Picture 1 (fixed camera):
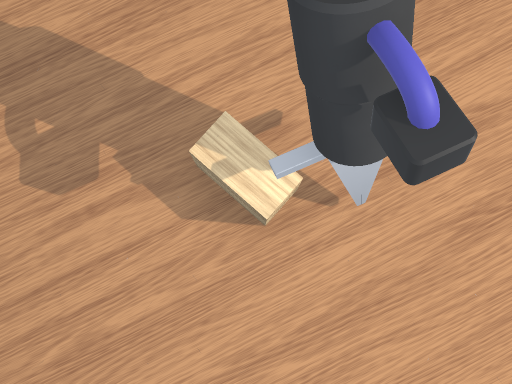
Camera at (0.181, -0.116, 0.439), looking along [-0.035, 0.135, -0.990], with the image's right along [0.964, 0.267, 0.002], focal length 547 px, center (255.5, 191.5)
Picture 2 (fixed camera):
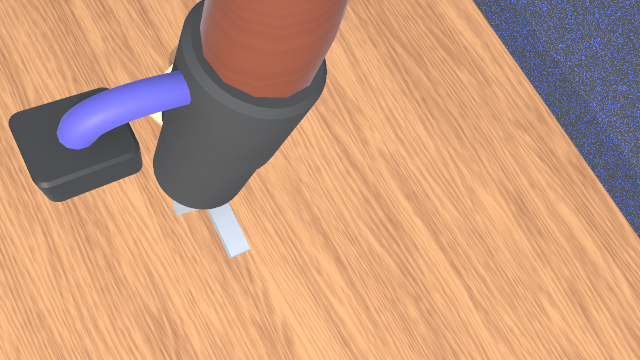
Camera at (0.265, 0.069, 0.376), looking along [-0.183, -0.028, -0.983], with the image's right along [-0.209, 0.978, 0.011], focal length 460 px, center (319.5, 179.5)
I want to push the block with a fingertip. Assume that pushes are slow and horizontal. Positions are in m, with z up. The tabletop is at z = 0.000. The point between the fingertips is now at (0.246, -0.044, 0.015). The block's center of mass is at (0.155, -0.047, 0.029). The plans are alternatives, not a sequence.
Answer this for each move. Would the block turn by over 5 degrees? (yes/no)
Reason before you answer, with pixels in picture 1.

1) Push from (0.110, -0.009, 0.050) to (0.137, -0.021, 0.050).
Center of mass: (246, 171)
Path: (200, 101) to (232, 126)
Looking along the push, its line passes 0.017 m left of the center of mass.
Pushing on the left turns it clockwise.
Answer: yes

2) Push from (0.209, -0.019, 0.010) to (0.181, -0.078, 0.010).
Center of mass: (246, 171)
Path: (321, 160) to (267, 221)
Looking along the push, its line passes 0.036 m left of the center of mass.
Pushing on the left turns it clockwise.
Answer: yes

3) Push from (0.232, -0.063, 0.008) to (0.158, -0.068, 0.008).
Center of mass: (246, 171)
Path: (334, 221) to (243, 202)
Looking along the push, its line passes 0.021 m left of the center of mass.
Pushing on the left turns it clockwise.
Answer: yes
